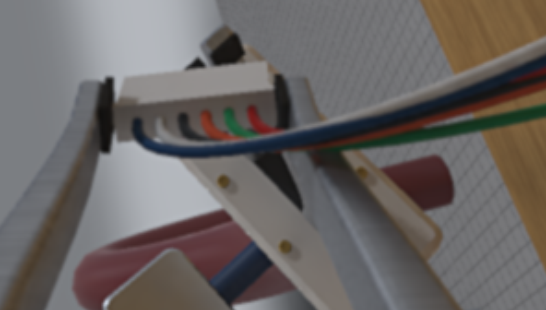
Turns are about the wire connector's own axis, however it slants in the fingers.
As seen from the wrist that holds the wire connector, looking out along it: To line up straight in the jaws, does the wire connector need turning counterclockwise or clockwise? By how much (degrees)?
clockwise, 7 deg

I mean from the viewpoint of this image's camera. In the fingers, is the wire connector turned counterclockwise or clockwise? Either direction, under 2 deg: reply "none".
counterclockwise

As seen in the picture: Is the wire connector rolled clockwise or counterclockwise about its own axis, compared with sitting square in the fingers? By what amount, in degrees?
counterclockwise, 7 deg

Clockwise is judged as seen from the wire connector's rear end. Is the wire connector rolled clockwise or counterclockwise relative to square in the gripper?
counterclockwise
